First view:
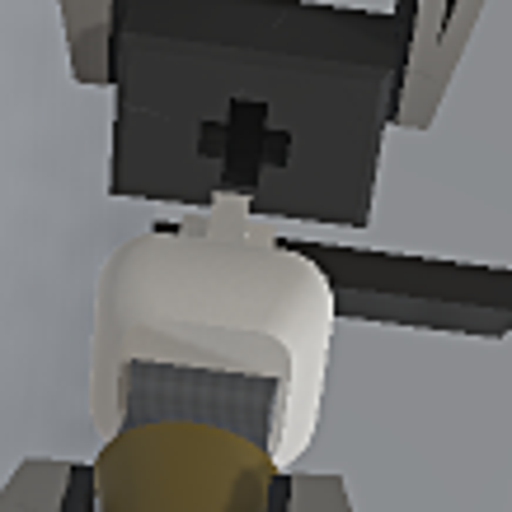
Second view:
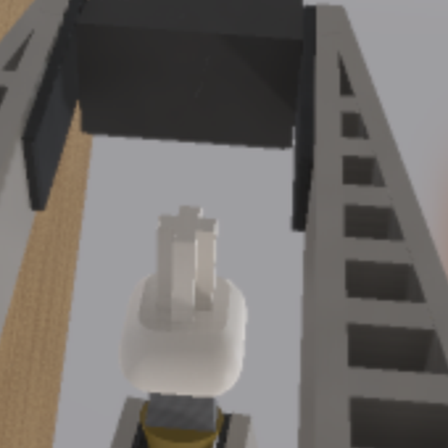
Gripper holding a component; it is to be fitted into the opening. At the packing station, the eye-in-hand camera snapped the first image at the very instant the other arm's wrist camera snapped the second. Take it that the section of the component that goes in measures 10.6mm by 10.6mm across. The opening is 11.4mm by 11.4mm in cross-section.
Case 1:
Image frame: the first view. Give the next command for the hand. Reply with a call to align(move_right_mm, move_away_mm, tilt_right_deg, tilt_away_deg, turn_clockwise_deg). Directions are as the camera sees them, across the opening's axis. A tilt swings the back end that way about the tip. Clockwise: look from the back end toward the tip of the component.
align(0.1, -0.3, 0, 0, 0)
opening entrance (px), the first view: [243, 144]
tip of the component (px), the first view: [228, 234]
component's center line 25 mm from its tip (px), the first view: [210, 342]
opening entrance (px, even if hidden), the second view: [191, 108]
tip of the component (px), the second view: [187, 223]
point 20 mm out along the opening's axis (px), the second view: [188, 202]
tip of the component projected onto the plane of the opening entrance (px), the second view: [191, 107]
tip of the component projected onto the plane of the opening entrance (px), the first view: [242, 145]
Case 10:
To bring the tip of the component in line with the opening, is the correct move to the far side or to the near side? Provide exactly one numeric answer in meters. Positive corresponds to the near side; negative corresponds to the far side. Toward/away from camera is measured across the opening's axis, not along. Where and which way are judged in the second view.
0.0003
